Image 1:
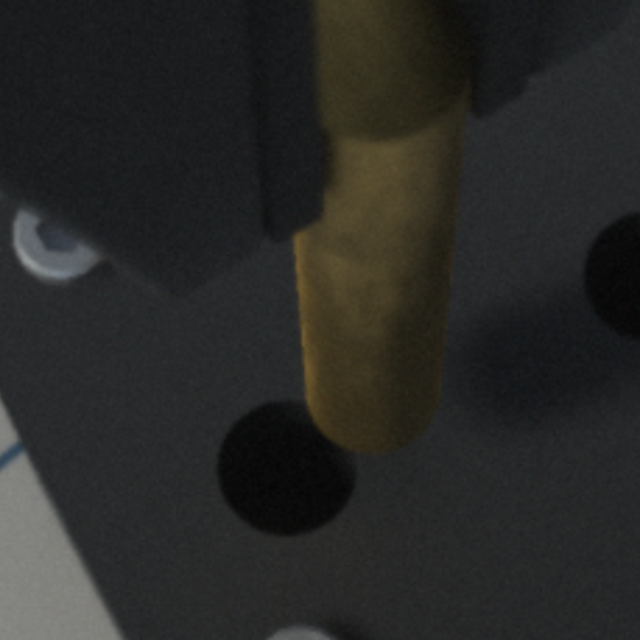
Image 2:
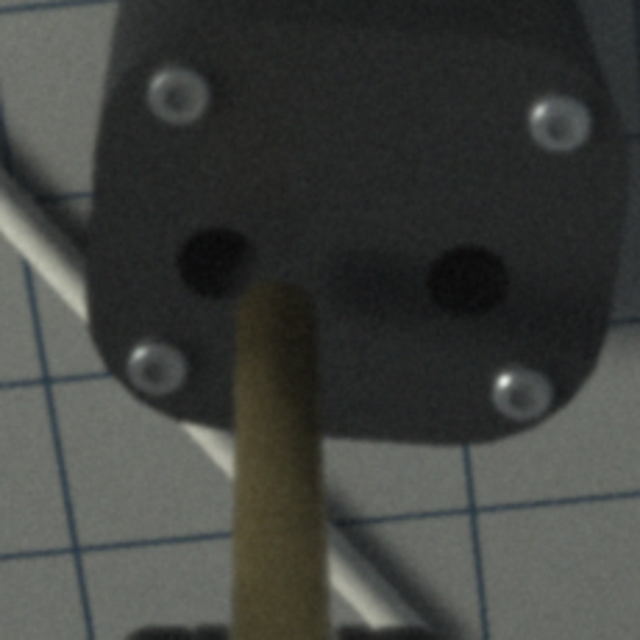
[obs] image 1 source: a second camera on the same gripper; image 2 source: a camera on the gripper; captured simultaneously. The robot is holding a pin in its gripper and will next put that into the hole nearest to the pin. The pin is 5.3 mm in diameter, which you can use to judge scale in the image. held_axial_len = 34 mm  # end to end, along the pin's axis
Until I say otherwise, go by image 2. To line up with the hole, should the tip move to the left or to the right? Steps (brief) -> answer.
Tip at (276, 315), hole at (218, 263)
Gap along the axis ≈ 5.0 mm
Pushed straight in, it lands at (276, 267)
Its miss has a component of 57.9 px to the right
Scale that way ≈ 14.53 px/mm
Offset = 57.9 / 14.53 = 4.0 mm
Answer: left
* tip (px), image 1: (373, 389)
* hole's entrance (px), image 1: (287, 467)
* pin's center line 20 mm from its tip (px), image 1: (374, 219)
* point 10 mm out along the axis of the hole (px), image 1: (279, 401)
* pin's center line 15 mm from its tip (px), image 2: (279, 485)
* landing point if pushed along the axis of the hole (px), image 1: (372, 422)

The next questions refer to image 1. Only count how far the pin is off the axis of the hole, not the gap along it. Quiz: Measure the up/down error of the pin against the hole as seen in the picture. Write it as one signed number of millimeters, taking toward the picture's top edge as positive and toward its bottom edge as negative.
+1.9 mm

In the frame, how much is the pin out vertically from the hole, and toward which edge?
1.9 mm, toward the top edge
